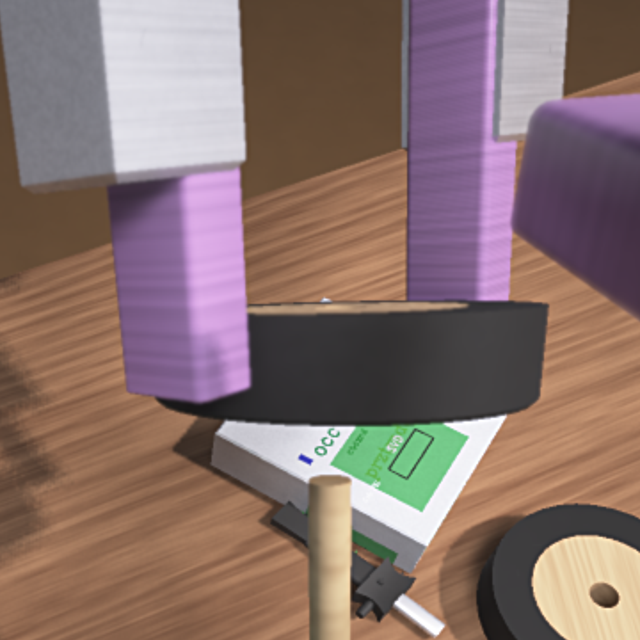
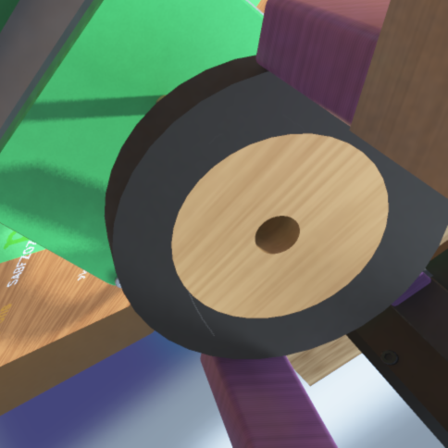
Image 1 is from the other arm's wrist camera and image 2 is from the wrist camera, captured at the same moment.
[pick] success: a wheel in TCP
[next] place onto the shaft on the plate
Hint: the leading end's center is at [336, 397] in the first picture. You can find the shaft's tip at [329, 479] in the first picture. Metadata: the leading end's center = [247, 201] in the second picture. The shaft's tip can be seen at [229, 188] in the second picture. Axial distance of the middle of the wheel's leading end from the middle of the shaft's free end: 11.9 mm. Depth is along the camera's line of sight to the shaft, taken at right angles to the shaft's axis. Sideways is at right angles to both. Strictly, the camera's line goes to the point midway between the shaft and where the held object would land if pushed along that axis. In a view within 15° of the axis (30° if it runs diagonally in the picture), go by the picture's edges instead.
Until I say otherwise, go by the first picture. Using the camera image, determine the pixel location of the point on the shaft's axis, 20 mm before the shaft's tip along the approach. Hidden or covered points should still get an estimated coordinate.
[330, 346]
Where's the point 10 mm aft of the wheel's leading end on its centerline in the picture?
[339, 329]
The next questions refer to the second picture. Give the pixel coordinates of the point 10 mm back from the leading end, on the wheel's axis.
[269, 226]
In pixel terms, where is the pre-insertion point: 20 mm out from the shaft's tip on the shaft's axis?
[267, 239]
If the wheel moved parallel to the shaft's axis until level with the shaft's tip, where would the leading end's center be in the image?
[226, 175]
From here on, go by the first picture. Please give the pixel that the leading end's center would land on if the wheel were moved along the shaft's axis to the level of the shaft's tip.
[336, 473]
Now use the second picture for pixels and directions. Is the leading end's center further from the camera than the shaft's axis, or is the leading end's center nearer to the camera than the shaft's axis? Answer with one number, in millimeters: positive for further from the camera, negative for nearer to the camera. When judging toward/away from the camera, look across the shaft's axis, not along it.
-3
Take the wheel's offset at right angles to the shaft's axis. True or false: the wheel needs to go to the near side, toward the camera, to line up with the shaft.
False
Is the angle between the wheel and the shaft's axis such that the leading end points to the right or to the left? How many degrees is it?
Left, 2.0°
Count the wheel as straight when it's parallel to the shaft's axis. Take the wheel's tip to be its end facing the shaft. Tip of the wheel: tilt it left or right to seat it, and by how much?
Right by 2.0°
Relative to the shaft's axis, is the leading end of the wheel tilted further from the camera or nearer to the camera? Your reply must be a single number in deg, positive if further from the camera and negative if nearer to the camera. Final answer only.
+3.4
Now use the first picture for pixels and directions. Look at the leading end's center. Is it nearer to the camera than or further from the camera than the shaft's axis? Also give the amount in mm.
Further, 3 mm
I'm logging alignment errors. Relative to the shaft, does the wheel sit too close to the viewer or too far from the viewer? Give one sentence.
It sits too far from the viewer.
